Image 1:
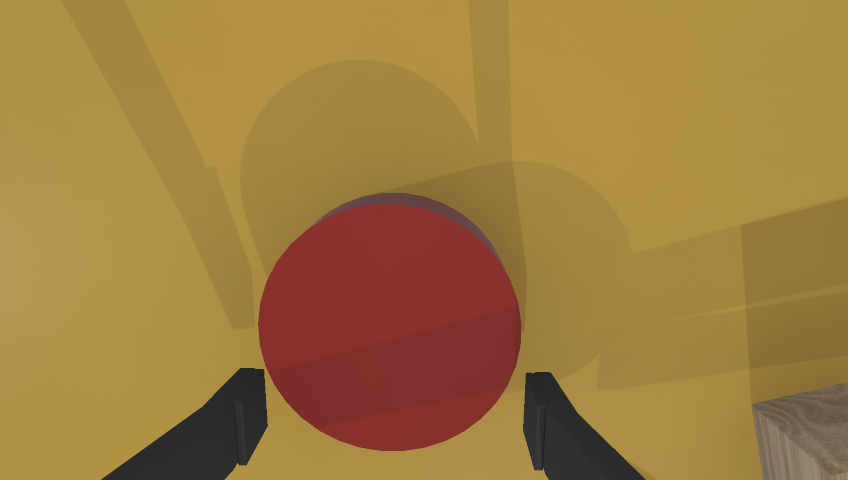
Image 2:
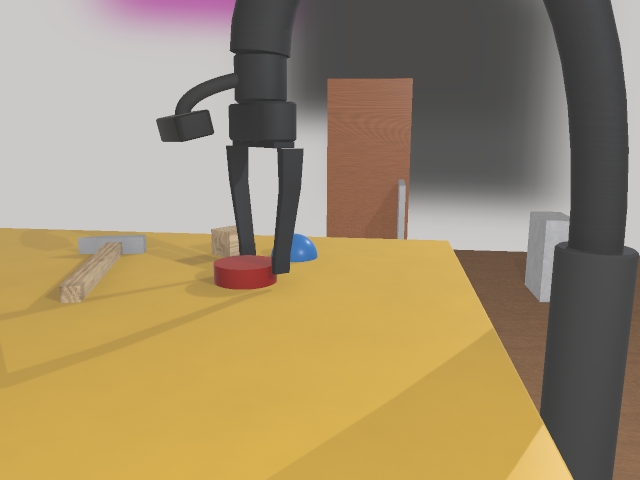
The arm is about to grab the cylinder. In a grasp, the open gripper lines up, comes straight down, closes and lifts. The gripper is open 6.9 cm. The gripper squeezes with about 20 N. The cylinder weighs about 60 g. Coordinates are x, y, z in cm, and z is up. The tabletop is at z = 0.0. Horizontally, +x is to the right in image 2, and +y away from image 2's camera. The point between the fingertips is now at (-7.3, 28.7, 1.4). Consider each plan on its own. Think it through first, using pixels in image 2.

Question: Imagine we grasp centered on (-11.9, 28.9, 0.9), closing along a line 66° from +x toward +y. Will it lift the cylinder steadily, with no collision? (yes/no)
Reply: Open fingertips: (200, 276) and (237, 262)
Their height above the table: 0.9 cm
Way in: clear.
The fingers overlap it by 1.1 cm from their tips.
They meet a corner or a slope.
That's too steep for friction to hold.
Answer: no

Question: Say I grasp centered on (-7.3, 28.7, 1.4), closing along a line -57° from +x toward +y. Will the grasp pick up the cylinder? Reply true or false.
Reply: Open fingertips: (249, 259) and (279, 272)
Their height above the table: 1.4 cm
Way in: clear.
The fingers overlap it by 0.6 cm from their tips.
Width at the pads: 5.9 cm
Once gripped, the pads press on it about 25° from head-on.
Weight: about 60 g
Center of mass: (245, 271), 2.1 cm horizontally from the middle of where it's gripped
The pads can hold that.
Answer: true

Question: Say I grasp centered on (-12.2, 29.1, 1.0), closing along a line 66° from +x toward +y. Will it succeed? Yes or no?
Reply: Open fingertips: (198, 275) and (235, 260)
Their height above the table: 1.0 cm
Way in: clear.
The fingers overlap it by 1.0 cm from their tips.
They meet a corner or a slope.
That's too steep for friction to hold.
Answer: No

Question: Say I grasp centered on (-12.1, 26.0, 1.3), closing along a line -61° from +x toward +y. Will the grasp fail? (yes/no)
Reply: Open fingertips: (202, 265) and (224, 280)
Their height above the table: 1.3 cm
Way in: clear.
The fingers overlap it by 0.7 cm from their tips.
They meet a corner or a slope.
That's too steep for friction to hold.
Answer: yes

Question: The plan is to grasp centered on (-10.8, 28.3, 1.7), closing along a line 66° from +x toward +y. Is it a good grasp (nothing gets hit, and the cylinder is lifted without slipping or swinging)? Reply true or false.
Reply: Open fingertips: (209, 270) and (246, 256)
Their height above the table: 1.7 cm
Way in: clear.
The fingers overlap it by 0.3 cm from their tips.
Width at the pads: 6.0 cm
Once gripped, the pads press on it about 20° from head-on.
Weight: about 60 g
Center of mass: (245, 271), 2.0 cm horizontally from the middle of where it's gripped
The pads can hold that.
Answer: true
